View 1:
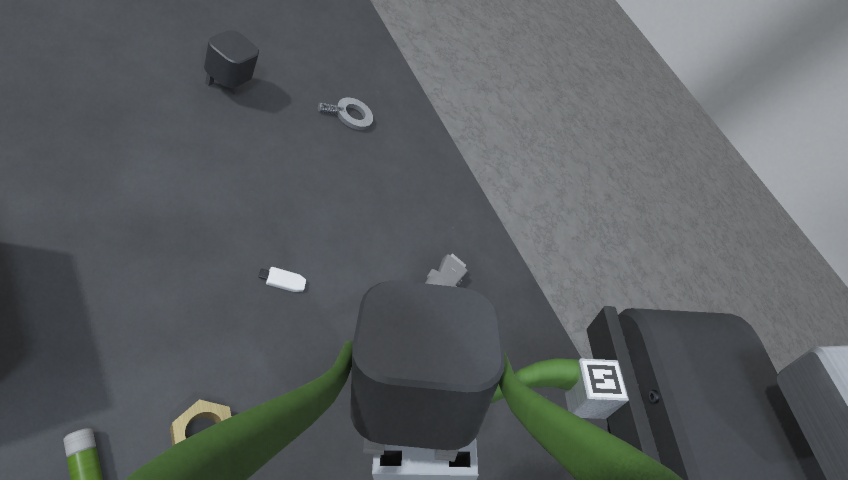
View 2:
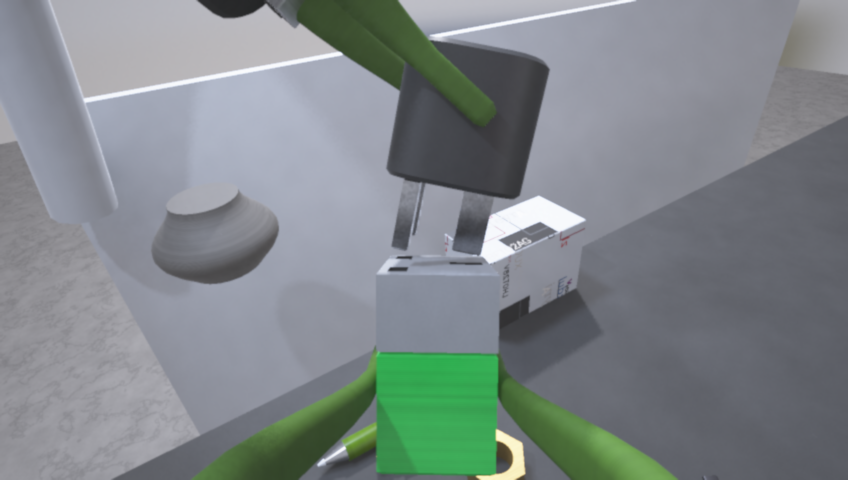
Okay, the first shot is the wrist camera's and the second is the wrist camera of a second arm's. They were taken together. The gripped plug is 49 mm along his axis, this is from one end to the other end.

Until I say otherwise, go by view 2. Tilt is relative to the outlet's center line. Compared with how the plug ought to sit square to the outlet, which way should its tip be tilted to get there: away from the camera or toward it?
Toward it

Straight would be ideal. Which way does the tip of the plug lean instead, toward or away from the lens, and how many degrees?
Away from the lens, 6°

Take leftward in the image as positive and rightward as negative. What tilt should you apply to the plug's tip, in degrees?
-11°

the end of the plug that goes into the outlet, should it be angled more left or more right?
right

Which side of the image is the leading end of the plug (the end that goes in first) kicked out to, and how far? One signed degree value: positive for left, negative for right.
11°

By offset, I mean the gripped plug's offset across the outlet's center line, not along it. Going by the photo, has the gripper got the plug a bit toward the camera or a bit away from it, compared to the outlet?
A bit away from the camera, 4.9 mm.

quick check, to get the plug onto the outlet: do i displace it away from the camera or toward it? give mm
toward the camera, 4.9 mm

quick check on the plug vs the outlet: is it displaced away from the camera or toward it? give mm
away from the camera, 4.9 mm
